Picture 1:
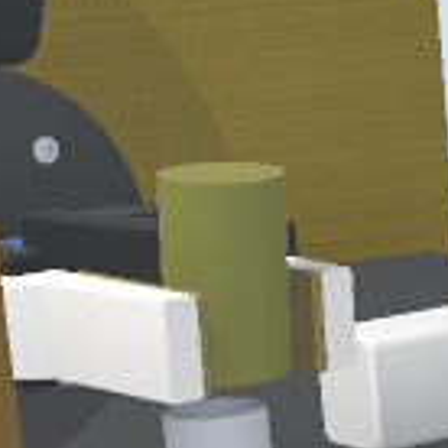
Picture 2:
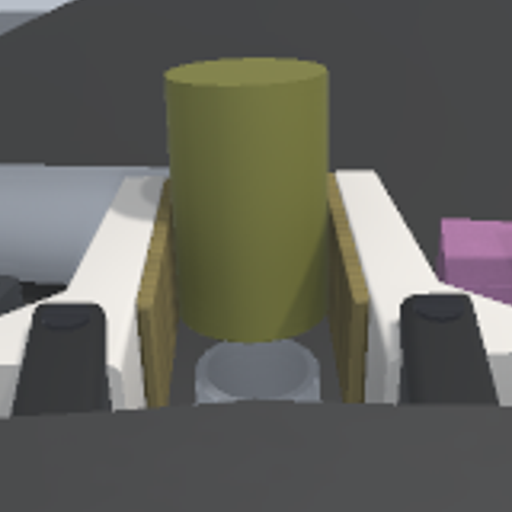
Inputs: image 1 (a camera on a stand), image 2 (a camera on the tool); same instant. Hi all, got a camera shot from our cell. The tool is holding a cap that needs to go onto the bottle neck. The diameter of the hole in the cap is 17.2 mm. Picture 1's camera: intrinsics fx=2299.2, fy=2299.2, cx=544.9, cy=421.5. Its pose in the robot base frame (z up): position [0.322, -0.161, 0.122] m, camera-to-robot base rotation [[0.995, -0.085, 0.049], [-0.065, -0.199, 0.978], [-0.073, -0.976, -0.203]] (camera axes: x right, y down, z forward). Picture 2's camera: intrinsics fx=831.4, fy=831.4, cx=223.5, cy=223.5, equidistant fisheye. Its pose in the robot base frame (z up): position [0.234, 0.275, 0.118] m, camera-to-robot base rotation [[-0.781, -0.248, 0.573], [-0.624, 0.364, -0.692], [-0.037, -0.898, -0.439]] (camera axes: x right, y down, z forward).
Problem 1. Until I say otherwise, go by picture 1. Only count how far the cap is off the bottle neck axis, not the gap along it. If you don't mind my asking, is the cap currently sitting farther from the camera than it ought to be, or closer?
closer
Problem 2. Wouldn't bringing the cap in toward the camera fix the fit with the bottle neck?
No
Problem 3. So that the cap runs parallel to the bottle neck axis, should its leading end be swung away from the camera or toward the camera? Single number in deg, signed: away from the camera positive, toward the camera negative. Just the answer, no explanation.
-5
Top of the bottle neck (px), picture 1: (214, 407)
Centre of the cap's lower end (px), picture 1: (229, 371)
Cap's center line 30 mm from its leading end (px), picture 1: (221, 184)
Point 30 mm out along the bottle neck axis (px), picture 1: (194, 221)
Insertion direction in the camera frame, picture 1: [0.07, 0.98, 0.20]
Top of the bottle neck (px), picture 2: (257, 368)
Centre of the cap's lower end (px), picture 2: (253, 309)
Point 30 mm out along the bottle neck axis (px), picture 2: (252, 155)
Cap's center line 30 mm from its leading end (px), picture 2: (246, 85)
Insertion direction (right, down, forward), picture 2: [0.04, 0.90, 0.44]
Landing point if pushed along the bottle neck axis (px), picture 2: (254, 347)
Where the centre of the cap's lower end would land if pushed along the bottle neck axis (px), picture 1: (233, 410)
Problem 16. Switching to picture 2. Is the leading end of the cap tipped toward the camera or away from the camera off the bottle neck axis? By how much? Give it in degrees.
Toward, 6°
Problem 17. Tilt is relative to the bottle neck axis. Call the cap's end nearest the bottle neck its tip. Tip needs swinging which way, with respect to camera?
Away from the camera.
